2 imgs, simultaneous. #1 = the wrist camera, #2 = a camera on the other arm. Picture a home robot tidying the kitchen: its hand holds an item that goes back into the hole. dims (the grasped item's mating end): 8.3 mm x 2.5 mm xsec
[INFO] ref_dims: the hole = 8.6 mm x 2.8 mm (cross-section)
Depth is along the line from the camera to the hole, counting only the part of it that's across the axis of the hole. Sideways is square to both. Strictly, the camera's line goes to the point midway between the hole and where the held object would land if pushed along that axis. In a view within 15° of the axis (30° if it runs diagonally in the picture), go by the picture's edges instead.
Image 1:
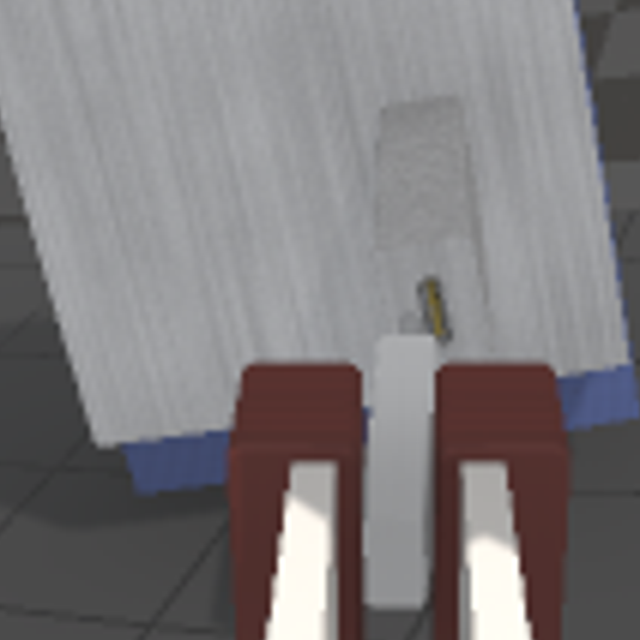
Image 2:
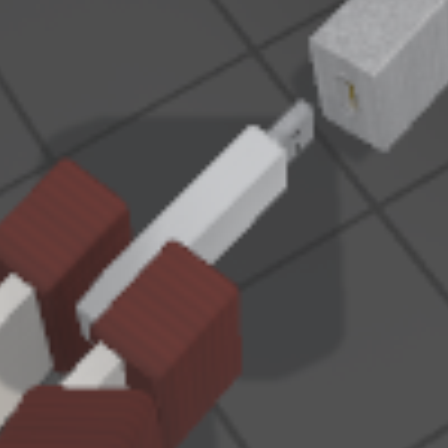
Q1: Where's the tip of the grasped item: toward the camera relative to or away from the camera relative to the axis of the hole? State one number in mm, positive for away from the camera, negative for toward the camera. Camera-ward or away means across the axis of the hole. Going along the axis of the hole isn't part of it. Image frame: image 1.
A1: 1
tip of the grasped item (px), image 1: (411, 345)
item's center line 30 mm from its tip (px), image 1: (398, 505)
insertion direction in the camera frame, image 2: [0.55, -0.65, 0.52]
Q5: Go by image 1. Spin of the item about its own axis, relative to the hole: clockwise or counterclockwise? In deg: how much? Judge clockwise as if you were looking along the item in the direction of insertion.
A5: clockwise, 10°
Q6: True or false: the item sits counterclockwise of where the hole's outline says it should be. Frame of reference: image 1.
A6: False.
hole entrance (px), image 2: (347, 96)
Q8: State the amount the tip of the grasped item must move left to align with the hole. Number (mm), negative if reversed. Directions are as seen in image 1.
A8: -2
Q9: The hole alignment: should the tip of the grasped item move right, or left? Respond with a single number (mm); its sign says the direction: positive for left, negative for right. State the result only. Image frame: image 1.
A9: -2
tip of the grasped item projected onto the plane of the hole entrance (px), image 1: (411, 324)
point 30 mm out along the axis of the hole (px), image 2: (193, 263)
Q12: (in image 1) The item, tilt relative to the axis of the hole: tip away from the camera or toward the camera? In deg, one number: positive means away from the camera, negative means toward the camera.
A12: -1
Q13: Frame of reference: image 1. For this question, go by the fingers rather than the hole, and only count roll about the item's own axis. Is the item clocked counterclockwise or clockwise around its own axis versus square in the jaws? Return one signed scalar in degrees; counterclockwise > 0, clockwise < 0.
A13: 1
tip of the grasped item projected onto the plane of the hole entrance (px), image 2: (332, 91)
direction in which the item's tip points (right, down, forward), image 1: [0.04, -0.33, 0.94]
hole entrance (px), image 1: (434, 313)
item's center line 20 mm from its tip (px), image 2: (200, 225)
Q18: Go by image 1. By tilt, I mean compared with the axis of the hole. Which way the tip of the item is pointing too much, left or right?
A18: It points too much to the right.
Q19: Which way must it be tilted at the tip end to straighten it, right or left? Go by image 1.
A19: left
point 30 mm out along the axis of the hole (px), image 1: (438, 457)
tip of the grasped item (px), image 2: (307, 118)
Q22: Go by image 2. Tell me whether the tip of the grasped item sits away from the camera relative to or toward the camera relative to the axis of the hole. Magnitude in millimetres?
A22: away, 2 mm
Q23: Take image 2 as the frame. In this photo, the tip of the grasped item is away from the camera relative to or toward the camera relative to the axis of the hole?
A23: away
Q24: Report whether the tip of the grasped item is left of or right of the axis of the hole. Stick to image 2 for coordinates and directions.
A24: left
